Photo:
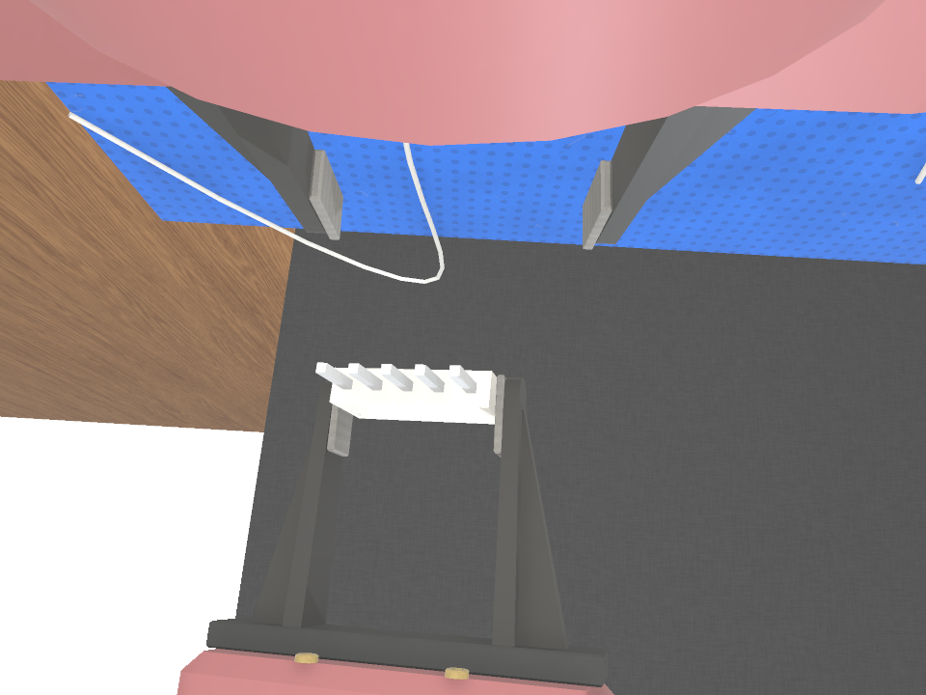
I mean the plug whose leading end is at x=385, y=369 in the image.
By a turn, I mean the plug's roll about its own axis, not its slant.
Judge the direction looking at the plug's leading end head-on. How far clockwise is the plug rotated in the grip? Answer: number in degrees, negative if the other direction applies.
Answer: 2.2

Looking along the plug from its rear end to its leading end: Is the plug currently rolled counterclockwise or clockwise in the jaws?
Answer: Counterclockwise

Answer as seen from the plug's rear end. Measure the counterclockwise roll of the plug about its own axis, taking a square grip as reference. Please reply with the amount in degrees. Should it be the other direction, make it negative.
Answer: 2.2
